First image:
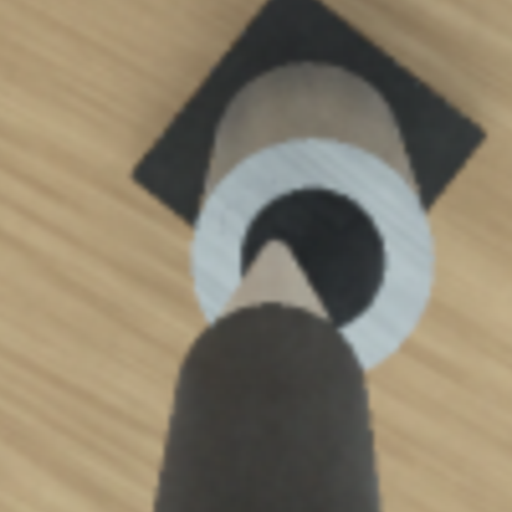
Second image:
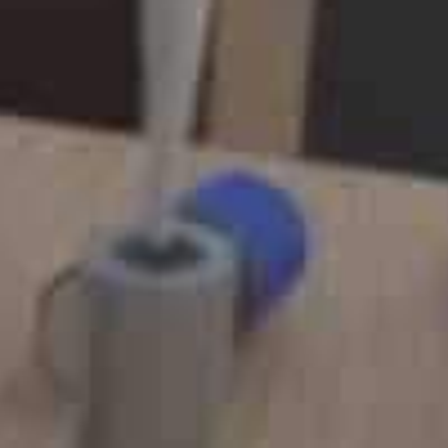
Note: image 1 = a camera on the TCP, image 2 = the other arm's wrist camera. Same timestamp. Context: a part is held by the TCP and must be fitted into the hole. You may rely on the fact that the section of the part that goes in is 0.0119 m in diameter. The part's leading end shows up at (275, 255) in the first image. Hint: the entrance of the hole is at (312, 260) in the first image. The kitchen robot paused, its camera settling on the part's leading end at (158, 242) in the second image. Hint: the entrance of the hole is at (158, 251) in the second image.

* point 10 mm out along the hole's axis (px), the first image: (313, 281)
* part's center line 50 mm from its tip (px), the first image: (271, 386)
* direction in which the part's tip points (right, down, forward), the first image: [0.01, 0.01, 1.00]
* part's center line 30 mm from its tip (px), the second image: (174, 23)
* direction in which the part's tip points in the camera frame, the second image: [-0.09, 0.95, 0.30]
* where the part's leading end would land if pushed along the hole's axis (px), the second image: (157, 262)
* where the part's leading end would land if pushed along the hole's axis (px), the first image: (275, 249)

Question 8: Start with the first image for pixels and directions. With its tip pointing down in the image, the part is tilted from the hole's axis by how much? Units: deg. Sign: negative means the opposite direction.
-1

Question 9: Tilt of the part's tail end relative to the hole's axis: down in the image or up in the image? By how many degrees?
down, 1 deg

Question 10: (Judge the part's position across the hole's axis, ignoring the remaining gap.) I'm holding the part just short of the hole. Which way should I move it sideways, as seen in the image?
Right.

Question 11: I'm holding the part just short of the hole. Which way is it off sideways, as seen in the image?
Left.
